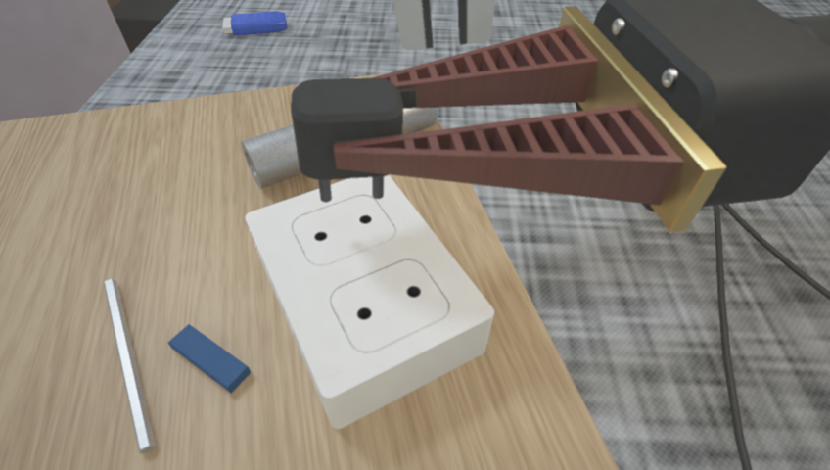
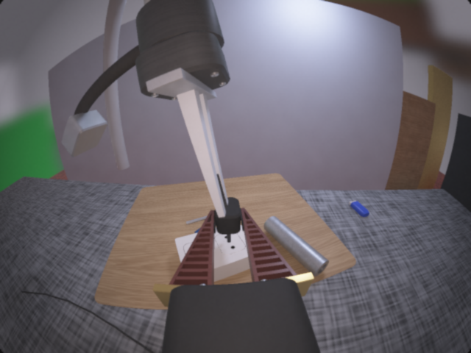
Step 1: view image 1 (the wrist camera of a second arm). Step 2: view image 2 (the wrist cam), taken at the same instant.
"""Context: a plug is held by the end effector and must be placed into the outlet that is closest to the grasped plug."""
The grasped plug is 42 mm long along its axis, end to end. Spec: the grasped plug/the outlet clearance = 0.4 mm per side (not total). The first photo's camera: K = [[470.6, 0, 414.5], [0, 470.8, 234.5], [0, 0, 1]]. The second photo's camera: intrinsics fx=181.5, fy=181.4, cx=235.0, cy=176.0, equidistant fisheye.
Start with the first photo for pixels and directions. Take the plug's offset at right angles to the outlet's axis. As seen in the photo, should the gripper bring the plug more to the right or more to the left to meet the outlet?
It should bring it more to the left.
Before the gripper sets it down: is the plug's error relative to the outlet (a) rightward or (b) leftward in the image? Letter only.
a
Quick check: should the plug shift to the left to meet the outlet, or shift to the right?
It should shift to the left.
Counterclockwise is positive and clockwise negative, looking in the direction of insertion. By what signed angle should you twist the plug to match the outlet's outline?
+20°
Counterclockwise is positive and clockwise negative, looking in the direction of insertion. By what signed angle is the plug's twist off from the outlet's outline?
-20°
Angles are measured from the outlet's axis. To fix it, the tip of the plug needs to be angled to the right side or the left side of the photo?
It needs to be angled to the right side.
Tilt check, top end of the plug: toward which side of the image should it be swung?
Left
